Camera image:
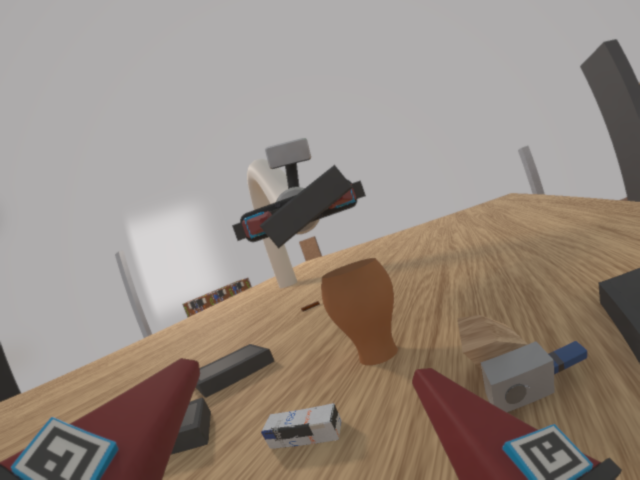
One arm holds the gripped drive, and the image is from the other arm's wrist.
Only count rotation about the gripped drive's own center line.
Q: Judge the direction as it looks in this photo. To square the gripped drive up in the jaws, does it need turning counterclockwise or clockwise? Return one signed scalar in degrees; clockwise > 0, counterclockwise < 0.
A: 20
